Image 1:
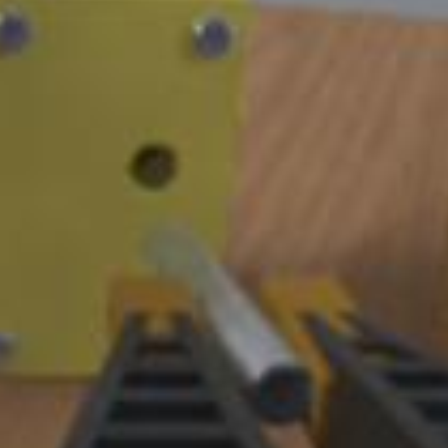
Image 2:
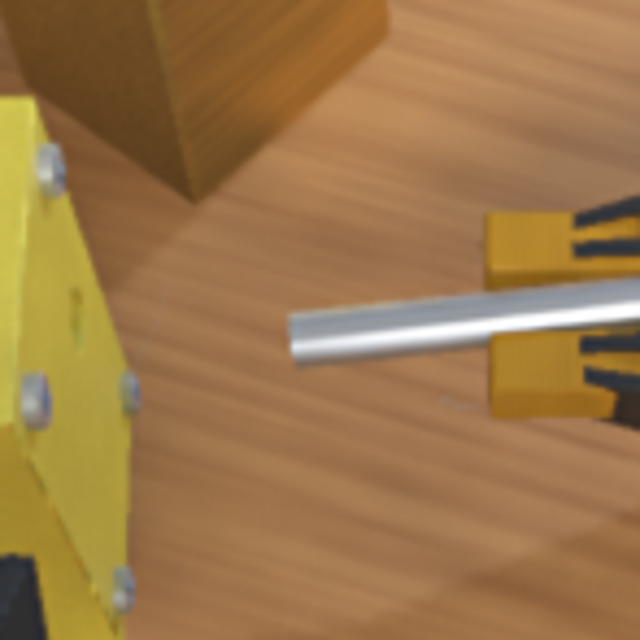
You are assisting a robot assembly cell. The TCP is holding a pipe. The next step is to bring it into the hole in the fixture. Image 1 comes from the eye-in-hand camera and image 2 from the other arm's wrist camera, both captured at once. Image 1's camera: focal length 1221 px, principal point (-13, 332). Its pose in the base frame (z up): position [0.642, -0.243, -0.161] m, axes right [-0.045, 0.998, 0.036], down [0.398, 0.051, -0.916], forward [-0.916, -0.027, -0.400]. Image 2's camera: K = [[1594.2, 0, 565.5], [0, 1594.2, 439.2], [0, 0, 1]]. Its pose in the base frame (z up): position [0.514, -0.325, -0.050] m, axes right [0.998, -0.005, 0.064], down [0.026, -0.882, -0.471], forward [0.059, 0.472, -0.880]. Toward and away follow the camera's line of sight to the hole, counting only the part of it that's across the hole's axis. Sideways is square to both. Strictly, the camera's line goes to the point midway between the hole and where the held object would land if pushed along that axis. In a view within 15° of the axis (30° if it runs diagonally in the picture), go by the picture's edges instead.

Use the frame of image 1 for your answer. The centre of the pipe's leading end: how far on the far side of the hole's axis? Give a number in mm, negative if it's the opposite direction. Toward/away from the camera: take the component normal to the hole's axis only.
1.1
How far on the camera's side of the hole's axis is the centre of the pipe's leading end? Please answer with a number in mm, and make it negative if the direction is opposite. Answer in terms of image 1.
-1.1
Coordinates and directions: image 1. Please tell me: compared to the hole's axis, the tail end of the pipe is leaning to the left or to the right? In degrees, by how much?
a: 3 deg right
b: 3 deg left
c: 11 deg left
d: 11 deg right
a
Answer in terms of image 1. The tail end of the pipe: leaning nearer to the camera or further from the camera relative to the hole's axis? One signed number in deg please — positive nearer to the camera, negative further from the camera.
1
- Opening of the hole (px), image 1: (153, 169)
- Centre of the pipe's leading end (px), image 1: (165, 243)
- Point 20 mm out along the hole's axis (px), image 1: (180, 211)
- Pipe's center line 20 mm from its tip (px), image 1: (204, 295)
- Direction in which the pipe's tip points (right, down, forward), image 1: [-0.09, -0.36, 0.93]
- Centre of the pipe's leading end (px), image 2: (293, 341)
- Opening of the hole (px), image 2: (78, 319)
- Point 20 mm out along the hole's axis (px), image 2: (253, 311)
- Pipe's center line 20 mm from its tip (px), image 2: (461, 323)
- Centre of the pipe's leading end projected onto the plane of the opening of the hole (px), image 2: (82, 351)
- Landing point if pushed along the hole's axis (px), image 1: (135, 188)
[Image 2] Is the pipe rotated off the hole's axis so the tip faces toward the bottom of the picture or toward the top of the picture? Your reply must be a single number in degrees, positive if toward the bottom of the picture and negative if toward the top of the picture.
3
